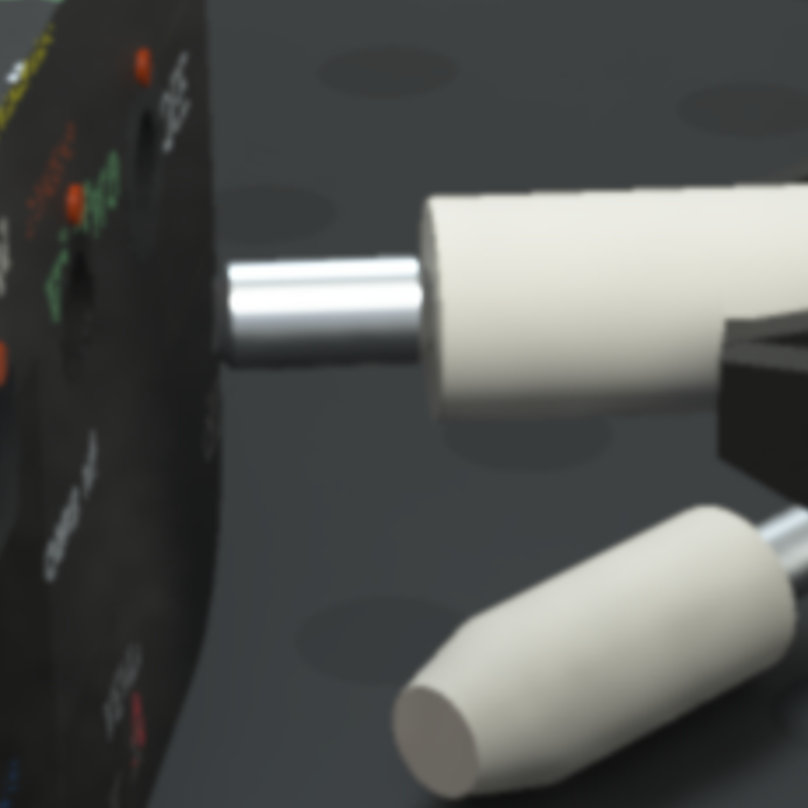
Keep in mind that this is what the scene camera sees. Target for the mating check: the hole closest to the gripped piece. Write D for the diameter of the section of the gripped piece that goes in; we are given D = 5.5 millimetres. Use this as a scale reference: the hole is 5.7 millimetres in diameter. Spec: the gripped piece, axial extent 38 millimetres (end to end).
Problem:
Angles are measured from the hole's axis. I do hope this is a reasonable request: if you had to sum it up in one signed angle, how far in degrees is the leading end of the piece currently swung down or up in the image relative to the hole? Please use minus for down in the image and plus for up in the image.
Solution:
-4°

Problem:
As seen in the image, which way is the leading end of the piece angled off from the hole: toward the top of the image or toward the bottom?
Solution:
bottom

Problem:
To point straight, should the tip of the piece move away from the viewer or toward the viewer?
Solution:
away
